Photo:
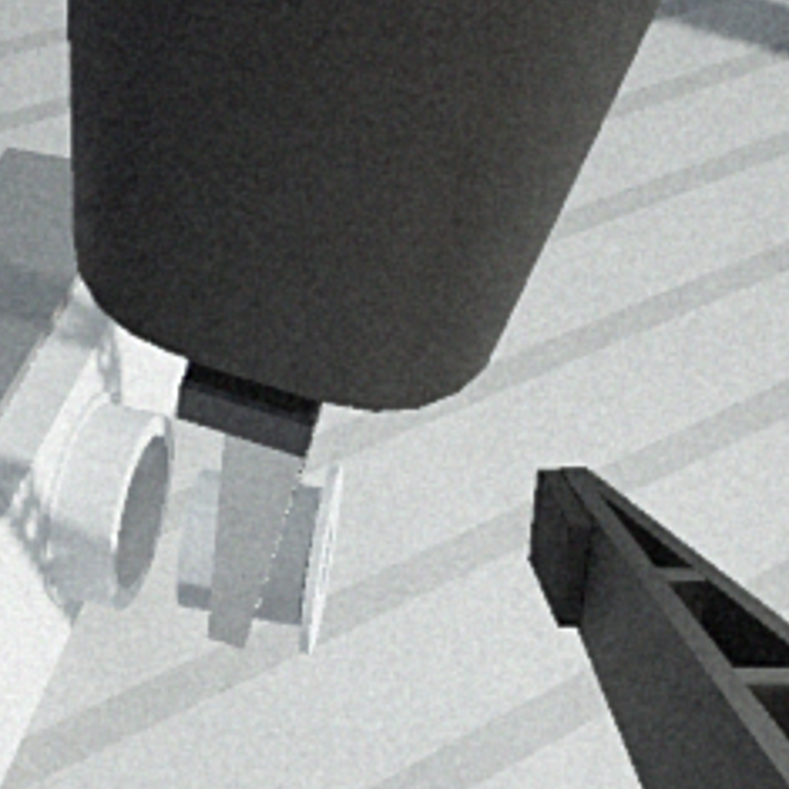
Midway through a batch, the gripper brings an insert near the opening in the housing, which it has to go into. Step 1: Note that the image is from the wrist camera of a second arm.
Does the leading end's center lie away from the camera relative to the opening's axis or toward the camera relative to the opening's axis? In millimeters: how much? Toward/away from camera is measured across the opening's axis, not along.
Unclear from this view: probably between 7 mm toward and 5 mm away. A closer look or another angle would help.
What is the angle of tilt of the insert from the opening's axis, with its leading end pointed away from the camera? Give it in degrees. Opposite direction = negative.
-2
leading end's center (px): (193, 537)
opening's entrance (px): (143, 511)
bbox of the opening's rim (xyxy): [115, 434, 168, 589]
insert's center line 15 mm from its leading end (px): (268, 550)
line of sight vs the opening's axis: 76°
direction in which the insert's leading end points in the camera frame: [-0.98, -0.16, 0.11]
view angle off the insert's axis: 80°
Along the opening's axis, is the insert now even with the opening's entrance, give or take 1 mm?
no
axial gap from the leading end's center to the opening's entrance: 11 mm
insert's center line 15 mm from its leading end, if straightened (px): (267, 554)
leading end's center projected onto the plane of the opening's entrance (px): (138, 525)
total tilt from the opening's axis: 4°
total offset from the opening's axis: 3 mm
